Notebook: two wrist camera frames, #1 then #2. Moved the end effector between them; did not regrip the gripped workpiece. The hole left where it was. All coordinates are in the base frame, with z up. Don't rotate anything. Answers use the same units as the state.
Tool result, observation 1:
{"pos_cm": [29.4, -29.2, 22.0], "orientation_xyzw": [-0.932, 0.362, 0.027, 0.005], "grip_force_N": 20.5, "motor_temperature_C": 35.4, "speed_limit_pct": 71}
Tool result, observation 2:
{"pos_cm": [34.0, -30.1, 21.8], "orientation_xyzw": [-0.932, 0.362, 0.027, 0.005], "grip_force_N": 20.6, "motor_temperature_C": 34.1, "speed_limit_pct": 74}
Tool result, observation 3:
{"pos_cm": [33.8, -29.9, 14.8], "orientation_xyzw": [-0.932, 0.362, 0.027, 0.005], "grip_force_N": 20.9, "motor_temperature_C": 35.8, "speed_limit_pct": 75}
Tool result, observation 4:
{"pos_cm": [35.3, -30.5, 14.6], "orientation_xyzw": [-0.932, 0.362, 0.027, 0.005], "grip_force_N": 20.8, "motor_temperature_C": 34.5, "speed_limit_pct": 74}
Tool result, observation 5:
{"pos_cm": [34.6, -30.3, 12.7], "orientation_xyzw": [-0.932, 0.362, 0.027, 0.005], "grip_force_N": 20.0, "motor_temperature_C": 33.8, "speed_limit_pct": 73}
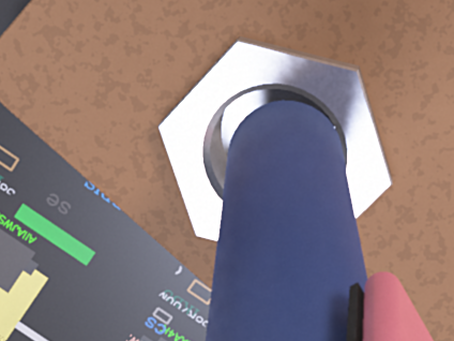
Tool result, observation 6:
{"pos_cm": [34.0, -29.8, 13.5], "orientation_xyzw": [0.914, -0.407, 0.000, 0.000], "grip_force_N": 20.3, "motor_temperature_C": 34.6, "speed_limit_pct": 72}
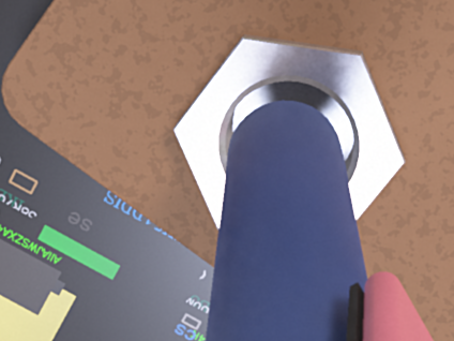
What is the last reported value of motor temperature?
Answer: 34.6 C
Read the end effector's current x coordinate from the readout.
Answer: 34.0 cm
